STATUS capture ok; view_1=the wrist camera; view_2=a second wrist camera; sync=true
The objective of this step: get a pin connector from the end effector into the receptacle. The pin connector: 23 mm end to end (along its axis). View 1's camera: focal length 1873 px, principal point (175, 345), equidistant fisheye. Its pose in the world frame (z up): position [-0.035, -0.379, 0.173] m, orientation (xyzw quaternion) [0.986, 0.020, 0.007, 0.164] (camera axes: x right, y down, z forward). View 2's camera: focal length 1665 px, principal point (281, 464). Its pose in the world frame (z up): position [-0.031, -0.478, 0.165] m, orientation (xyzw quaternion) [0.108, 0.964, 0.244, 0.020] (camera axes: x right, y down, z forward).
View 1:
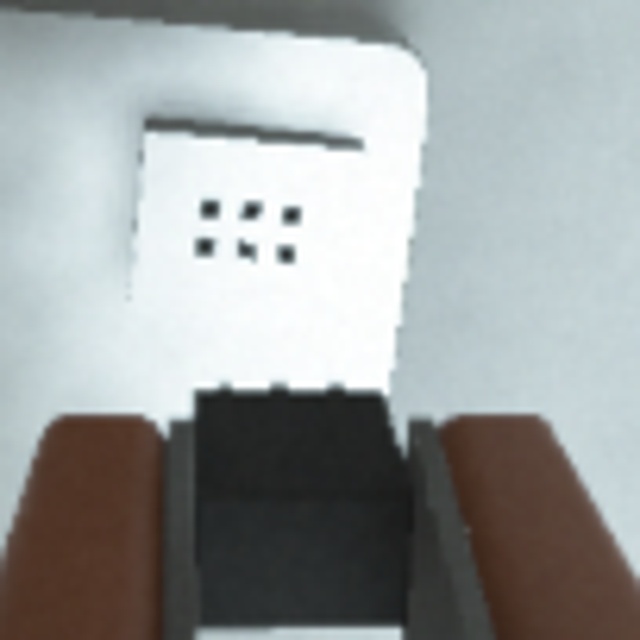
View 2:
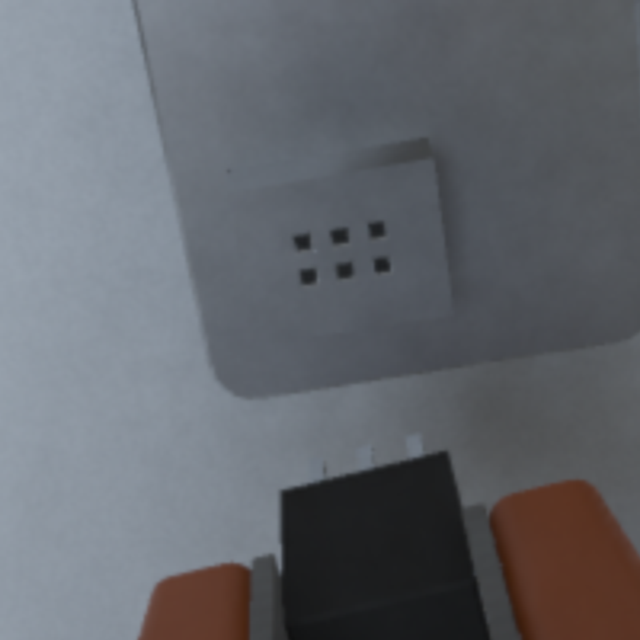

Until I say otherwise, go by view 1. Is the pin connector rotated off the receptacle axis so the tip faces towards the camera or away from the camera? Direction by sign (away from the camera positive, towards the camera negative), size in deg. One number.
0
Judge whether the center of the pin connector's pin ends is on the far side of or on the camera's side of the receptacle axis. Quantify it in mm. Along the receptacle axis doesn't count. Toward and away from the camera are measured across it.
far side, 0.1 mm
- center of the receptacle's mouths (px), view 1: (248, 231)
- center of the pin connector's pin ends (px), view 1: (278, 411)
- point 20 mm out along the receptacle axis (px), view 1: (261, 301)
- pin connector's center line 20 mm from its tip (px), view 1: (300, 544)
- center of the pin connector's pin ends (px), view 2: (371, 474)
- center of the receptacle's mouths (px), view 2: (342, 254)
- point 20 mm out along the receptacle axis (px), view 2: (353, 342)
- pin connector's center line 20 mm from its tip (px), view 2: (391, 633)
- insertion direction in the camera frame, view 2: [-0.01, -0.47, 0.88]
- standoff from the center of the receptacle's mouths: 43.0 mm
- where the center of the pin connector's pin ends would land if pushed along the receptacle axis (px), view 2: (343, 253)
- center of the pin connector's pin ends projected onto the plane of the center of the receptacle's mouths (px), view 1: (248, 232)
